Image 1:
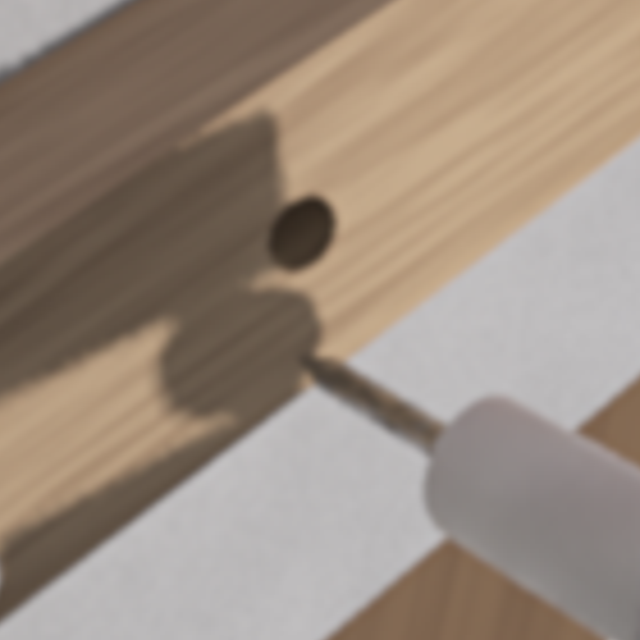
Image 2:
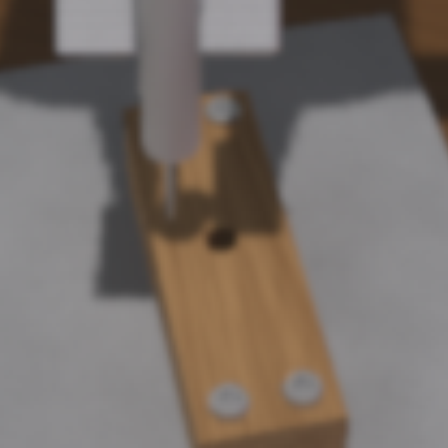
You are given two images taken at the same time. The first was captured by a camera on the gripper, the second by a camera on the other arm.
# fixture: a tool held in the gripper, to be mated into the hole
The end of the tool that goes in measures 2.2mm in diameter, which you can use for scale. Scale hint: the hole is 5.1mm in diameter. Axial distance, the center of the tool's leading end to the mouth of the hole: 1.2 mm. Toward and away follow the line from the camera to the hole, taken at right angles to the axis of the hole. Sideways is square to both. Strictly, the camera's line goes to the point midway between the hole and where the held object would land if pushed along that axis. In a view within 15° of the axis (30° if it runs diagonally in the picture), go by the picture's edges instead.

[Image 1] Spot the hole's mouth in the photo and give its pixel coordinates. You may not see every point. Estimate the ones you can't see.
(303, 234)
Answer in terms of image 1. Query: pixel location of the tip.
(299, 356)
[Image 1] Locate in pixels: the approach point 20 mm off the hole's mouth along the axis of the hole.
(489, 359)
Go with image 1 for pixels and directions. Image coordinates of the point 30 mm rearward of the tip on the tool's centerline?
(613, 546)
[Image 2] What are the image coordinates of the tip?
(173, 225)
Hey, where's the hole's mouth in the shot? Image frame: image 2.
(221, 239)
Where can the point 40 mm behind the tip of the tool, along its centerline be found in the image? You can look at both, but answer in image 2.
(168, 34)
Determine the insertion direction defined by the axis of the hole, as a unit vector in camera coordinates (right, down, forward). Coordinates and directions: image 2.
[-0.01, 0.60, 0.80]
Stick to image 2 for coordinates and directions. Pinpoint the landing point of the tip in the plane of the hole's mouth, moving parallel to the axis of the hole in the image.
(174, 230)
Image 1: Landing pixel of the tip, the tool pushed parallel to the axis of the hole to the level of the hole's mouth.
(288, 348)
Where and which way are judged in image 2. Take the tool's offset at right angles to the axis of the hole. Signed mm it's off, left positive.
7.2 mm
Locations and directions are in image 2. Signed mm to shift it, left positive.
-7.2 mm
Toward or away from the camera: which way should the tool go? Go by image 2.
Toward the camera
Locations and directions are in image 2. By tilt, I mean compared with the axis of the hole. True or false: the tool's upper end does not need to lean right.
true
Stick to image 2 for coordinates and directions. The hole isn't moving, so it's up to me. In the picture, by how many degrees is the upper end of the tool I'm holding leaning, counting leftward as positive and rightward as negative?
-2°
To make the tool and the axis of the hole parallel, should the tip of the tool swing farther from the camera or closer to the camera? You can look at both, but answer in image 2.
closer
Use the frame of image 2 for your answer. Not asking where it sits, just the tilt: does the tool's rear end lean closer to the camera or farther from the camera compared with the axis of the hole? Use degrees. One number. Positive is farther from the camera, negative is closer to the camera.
-3
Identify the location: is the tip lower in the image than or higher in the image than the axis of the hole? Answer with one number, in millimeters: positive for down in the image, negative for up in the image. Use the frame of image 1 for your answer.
6.1
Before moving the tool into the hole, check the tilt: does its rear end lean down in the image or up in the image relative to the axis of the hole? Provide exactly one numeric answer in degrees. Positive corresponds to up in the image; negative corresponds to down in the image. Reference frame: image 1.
4
